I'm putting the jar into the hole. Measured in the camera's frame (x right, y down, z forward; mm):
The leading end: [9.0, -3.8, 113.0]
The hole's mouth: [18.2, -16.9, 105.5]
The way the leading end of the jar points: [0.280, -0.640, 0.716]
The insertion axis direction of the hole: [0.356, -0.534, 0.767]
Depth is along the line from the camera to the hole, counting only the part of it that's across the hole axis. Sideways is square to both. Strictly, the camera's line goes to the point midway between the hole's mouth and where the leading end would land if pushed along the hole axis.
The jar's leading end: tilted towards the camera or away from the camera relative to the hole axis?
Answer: towards
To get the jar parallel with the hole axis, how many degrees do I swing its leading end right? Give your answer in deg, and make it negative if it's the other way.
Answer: +7
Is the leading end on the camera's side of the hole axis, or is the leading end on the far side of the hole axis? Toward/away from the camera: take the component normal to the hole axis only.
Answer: far side
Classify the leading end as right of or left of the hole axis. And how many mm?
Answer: 2.0 mm left
